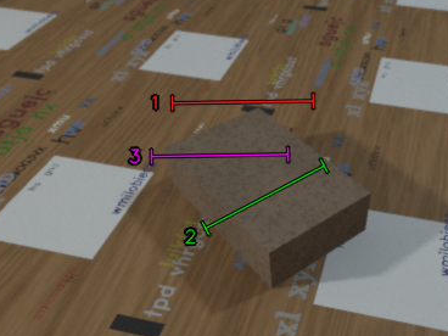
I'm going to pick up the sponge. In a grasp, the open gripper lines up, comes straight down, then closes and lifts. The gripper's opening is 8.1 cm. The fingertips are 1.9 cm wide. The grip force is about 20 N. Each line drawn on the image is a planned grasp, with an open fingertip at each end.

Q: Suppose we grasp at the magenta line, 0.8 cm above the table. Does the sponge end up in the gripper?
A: No
